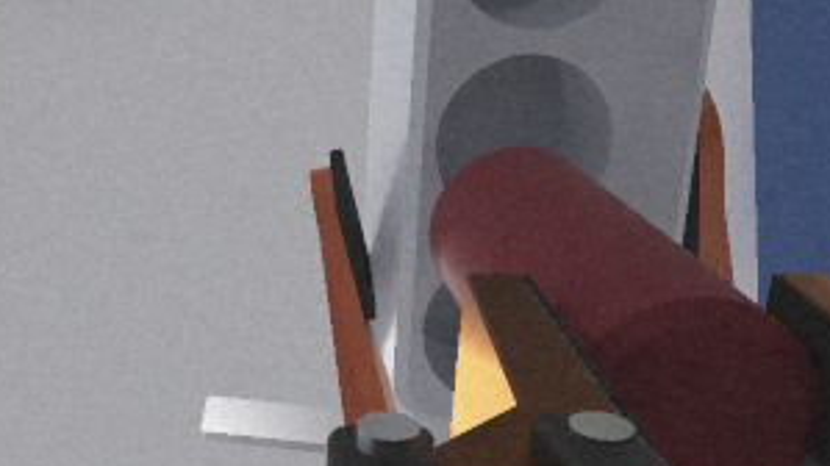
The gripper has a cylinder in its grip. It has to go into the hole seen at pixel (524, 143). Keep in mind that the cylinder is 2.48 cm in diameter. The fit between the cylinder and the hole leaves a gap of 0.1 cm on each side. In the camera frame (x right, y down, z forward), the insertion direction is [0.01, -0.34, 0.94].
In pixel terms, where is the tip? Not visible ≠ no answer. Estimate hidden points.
[511, 226]

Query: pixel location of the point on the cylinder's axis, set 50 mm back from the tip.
[620, 348]

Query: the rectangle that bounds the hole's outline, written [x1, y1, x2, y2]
[435, 54, 612, 227]

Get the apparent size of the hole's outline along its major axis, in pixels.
183 px

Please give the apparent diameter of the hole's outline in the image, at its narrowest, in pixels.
166 px

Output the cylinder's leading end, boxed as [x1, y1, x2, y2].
[440, 157, 582, 293]

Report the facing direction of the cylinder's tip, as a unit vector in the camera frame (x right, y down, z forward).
[0.01, -0.34, 0.94]

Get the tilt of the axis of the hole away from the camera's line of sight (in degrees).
18°

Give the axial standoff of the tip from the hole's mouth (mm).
10.2 mm

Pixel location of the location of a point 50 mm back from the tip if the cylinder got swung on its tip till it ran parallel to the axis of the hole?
[619, 349]

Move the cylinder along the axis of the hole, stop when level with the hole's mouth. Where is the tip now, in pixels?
[495, 208]

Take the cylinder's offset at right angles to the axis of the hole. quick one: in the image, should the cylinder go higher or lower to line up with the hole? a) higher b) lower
a

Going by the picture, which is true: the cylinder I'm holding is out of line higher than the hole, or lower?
lower

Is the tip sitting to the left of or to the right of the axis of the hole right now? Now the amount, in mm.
Left, 3.4 mm

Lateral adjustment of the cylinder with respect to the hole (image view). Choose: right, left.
Right

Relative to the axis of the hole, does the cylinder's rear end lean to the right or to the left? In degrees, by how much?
0°

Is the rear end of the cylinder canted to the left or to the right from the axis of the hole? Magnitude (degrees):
0°
